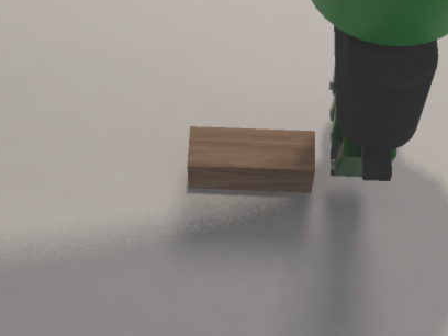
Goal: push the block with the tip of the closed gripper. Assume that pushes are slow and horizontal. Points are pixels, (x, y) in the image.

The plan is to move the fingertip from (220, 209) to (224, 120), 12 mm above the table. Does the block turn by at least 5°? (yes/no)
yes
